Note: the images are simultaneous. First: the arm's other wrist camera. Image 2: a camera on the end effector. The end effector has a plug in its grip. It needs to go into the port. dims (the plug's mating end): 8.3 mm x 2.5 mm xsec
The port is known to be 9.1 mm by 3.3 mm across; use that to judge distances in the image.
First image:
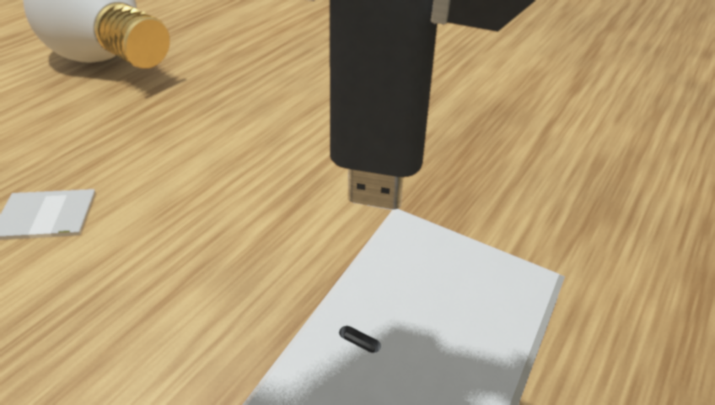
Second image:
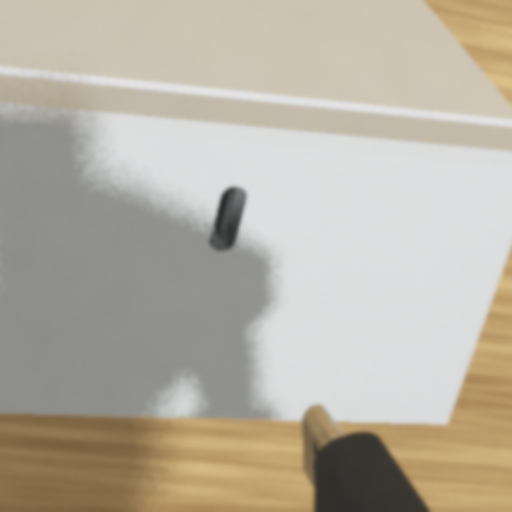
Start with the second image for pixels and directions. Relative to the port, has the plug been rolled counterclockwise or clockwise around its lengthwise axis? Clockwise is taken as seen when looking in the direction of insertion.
Counterclockwise

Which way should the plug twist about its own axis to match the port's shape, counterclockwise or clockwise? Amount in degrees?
Clockwise, 14.3 degrees

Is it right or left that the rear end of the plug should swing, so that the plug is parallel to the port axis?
Left

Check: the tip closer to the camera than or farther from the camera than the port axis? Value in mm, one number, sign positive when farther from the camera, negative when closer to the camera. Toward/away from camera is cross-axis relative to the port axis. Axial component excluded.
+1.1

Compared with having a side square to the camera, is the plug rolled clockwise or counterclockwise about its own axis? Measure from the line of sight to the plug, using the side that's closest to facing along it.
Clockwise

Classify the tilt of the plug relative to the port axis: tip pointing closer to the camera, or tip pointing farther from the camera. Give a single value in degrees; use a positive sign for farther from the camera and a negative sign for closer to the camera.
+0.4
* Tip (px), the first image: [374, 203]
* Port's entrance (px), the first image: [359, 338]
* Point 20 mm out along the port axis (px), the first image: [363, 272]
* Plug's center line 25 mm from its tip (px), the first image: [382, 36]
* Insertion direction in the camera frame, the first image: [-0.03, 0.74, 0.68]
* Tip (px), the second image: [314, 438]
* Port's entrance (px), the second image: [228, 219]
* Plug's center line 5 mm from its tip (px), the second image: [336, 474]
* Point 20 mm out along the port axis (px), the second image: [266, 327]
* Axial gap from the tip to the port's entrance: 35.4 mm
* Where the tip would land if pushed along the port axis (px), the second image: [237, 223]
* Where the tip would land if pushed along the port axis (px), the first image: [365, 335]
